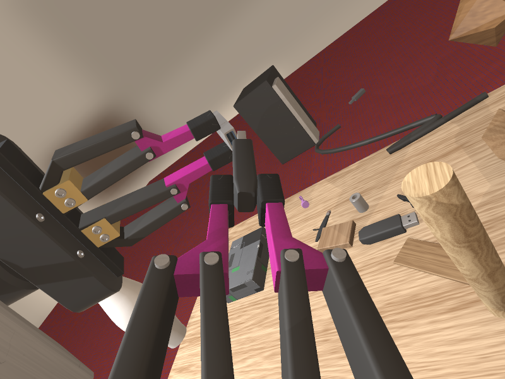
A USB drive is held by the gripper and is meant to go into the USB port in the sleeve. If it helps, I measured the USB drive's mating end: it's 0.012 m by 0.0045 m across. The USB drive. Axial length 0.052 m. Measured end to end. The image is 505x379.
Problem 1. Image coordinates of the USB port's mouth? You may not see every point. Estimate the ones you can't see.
(233, 140)

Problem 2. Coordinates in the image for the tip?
(241, 140)

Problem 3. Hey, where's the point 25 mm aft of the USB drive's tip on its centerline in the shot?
(243, 166)

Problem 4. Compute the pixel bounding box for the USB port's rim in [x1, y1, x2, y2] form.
[225, 130, 240, 150]

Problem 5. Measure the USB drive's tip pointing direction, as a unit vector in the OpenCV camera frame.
[-0.07, -0.62, 0.78]

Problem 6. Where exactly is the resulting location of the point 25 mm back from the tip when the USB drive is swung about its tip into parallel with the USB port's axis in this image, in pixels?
(258, 158)

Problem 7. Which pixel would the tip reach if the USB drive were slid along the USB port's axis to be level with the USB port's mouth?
(226, 124)

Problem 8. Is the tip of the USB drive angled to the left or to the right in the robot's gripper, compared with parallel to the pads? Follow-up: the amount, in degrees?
0°

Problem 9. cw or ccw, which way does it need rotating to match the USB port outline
ccw

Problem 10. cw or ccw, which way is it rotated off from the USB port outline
cw

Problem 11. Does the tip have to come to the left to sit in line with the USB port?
No

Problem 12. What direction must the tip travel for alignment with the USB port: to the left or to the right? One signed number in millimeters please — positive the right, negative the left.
4

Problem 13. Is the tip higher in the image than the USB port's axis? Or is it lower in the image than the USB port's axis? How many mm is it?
11 mm higher

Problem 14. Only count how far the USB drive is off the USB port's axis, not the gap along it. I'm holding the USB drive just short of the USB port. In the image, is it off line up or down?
up

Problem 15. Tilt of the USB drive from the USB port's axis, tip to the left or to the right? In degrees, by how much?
17° right

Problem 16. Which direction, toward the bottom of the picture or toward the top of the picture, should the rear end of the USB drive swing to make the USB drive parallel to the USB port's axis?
Up

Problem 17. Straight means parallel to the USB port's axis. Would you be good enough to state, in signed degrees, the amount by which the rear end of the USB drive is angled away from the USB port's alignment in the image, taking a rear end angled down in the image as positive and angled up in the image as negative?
+8°
